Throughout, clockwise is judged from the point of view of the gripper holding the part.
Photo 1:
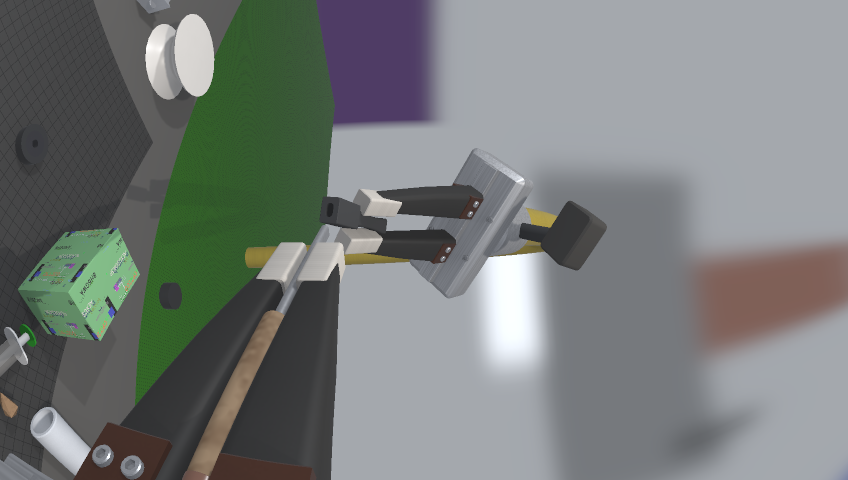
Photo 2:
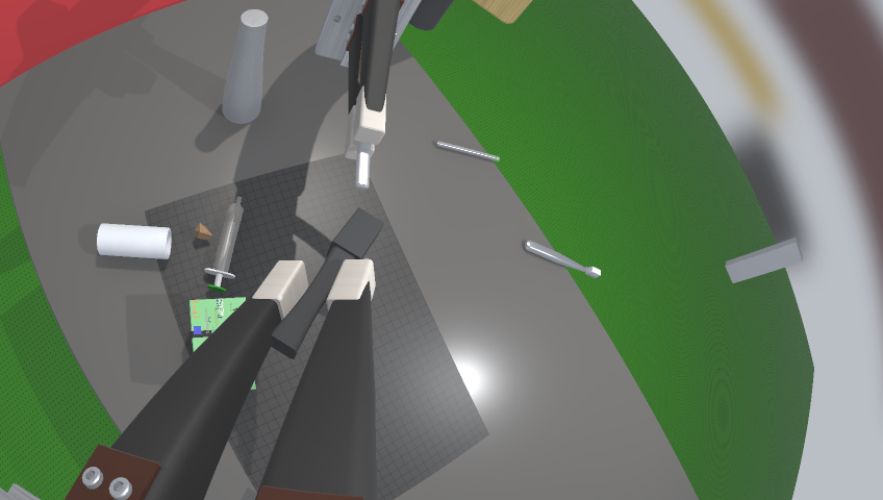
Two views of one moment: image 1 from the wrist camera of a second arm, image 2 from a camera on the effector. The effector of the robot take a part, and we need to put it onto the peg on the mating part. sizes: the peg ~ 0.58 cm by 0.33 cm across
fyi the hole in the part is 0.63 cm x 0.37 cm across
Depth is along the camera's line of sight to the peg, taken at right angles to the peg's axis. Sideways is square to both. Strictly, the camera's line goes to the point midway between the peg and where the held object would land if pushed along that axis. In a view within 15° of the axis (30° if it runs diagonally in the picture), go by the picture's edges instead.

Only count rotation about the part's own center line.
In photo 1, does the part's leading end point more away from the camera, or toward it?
toward

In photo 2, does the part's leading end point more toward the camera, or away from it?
away

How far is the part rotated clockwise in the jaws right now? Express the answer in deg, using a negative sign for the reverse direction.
29
